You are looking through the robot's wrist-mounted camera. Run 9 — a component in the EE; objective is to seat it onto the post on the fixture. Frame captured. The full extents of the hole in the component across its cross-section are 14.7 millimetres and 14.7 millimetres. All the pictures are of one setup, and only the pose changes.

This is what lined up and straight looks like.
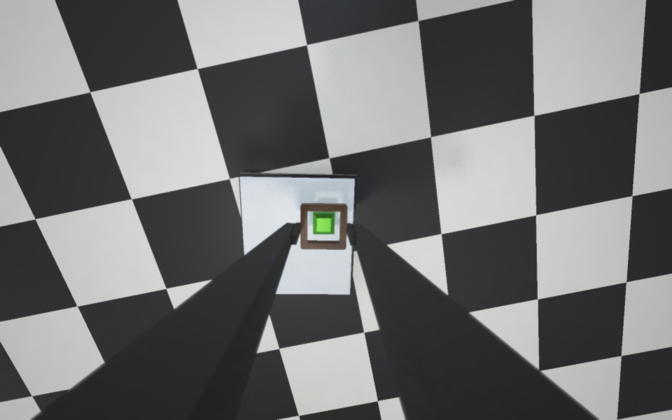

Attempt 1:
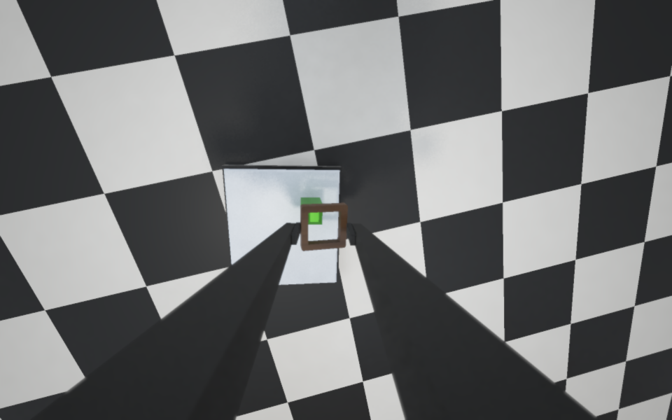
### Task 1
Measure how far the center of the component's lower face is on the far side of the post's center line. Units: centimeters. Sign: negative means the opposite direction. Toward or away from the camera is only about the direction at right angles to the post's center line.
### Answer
0.44
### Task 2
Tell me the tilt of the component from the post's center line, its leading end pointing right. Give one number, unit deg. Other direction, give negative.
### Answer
-7
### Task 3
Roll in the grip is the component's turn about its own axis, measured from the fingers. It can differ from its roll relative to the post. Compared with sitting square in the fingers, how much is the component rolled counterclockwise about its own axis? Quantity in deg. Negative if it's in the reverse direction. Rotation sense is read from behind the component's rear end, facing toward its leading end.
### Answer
0
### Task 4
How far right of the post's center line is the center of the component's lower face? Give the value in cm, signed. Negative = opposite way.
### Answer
0.37
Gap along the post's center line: 0.46 cm

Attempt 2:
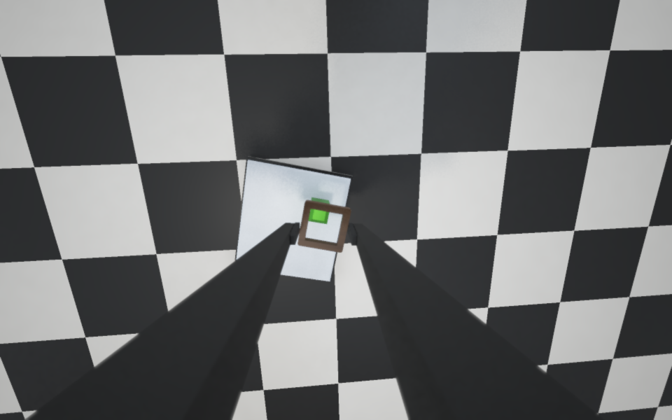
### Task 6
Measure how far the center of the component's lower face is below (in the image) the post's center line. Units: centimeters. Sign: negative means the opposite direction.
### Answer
0.13
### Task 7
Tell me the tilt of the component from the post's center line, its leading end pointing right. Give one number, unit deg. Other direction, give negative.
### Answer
3
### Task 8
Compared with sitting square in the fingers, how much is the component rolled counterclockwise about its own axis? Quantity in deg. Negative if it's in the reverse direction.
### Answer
-10
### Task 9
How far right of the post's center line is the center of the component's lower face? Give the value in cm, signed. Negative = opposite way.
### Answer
0.18
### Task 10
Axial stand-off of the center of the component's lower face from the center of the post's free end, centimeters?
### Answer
Hard to tell from nearly end-on: roughly 0.60 to 2.00 cm. A look from the side would help.

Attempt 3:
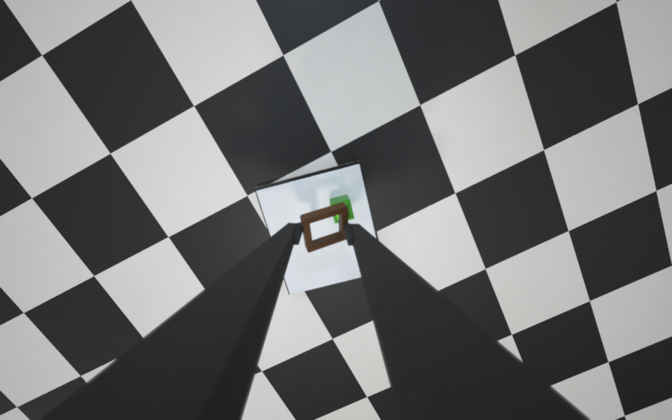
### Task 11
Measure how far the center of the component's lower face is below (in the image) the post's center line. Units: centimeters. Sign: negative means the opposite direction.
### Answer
0.36
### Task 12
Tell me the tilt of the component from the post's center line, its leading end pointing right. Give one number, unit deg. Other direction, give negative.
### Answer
-22
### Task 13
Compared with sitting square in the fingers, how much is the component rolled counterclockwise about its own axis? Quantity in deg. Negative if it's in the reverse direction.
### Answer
5
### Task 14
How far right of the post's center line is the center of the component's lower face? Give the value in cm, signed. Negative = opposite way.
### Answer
-0.92
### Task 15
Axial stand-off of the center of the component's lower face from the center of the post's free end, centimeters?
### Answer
Hard to tell from nearly end-on: roughly 0.10 to 1.40 cm. A look from the side would help.

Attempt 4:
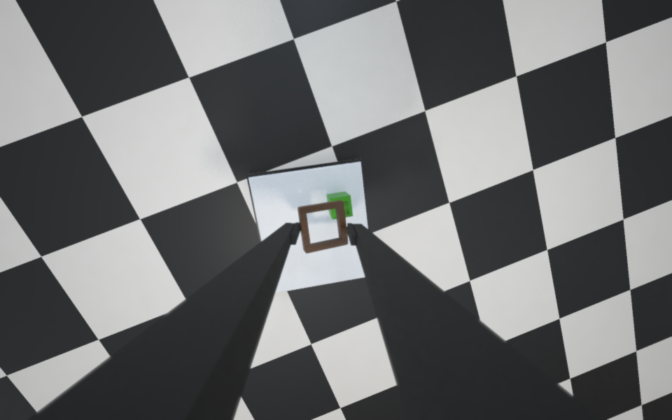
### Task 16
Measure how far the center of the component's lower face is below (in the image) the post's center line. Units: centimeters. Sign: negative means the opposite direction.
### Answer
0.72
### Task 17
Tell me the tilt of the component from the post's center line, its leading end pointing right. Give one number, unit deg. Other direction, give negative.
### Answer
-13
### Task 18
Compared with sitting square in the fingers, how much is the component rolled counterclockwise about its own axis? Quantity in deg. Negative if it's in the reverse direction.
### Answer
8
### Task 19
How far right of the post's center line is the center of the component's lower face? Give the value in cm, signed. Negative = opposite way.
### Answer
-0.95
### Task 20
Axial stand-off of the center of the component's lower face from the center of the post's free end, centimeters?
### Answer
Hard to tell from nearly end-on: roughly 0.00 to 0.70 cm. A look from the side would help.

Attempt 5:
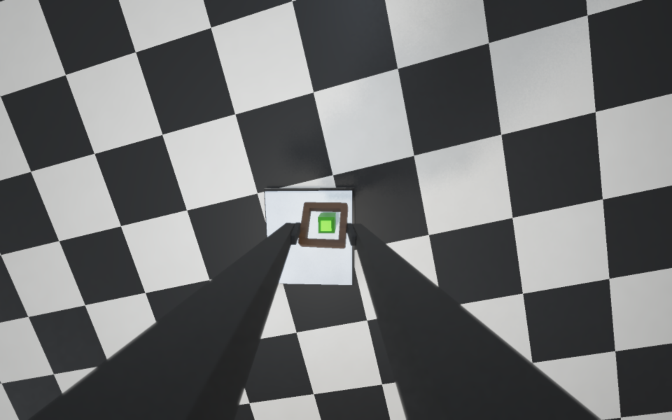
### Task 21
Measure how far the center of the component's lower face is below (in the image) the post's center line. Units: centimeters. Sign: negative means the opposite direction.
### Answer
-0.77
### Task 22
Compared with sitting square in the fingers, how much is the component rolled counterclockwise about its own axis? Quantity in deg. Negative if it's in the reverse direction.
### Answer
-5
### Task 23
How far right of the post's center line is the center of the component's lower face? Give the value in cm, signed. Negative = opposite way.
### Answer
0.27
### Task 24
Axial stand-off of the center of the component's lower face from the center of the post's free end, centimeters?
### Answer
Hard to tell from nearly end-on: roughly 2.40 to 4.00 cm. A look from the side would help.

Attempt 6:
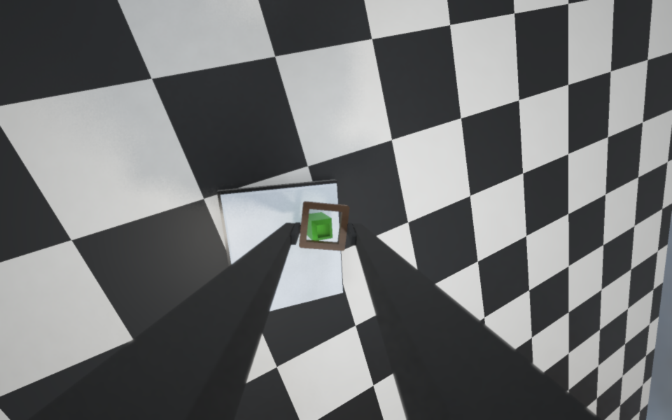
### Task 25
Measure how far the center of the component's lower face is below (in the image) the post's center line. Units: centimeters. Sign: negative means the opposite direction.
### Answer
-0.36
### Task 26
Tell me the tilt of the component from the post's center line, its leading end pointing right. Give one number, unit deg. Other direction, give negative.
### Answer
13
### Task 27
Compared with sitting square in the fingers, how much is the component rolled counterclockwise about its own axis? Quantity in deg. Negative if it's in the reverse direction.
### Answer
-5
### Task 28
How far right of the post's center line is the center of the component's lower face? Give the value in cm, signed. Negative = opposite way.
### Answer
-0.11
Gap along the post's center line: 0.34 cm
